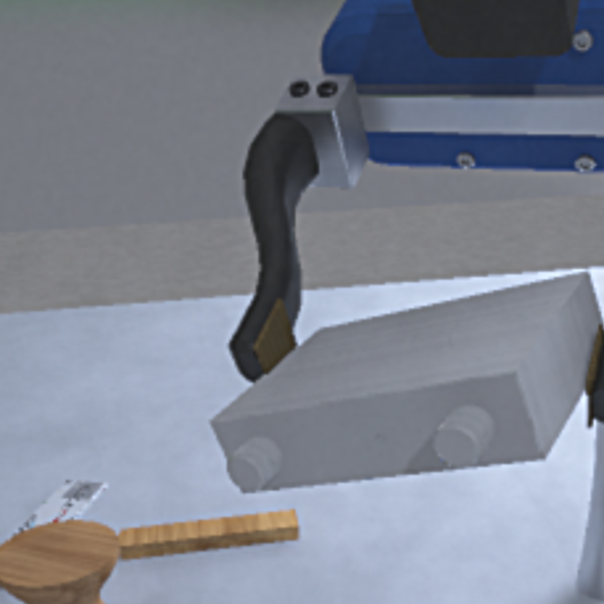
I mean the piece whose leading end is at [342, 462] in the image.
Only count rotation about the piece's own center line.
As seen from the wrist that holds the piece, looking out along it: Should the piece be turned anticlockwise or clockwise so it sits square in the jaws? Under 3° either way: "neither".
anticlockwise

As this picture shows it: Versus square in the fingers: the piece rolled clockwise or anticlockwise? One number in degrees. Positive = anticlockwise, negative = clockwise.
18
